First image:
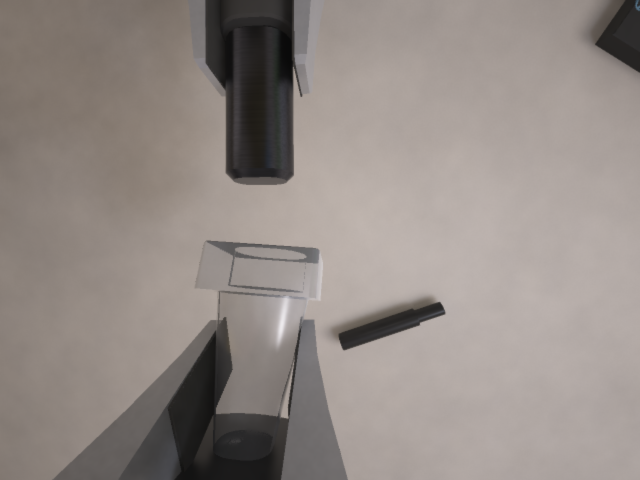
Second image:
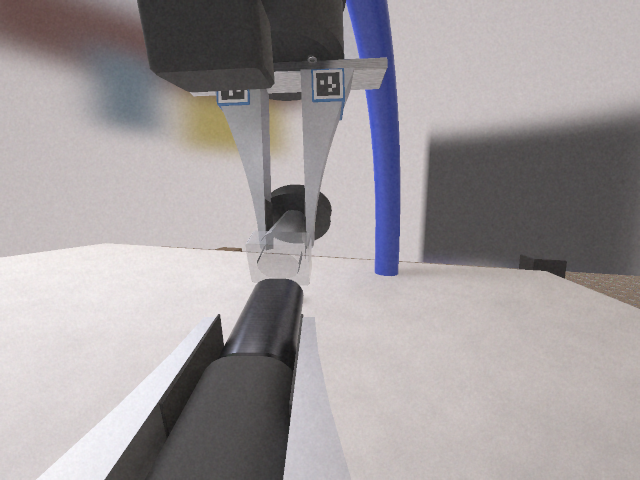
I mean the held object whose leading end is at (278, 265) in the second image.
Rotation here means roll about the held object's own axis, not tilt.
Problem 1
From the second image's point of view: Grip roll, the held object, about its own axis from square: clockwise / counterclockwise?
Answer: clockwise
